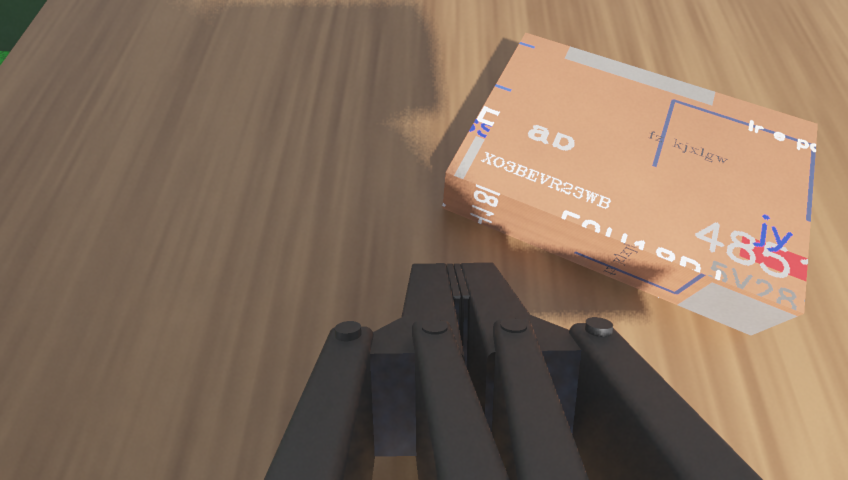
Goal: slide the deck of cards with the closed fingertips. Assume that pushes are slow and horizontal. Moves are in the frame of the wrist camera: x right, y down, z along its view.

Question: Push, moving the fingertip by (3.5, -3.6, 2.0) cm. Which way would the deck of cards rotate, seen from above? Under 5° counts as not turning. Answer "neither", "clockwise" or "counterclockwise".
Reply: clockwise

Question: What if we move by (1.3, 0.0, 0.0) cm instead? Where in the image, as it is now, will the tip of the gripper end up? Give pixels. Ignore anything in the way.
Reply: (500, 299)
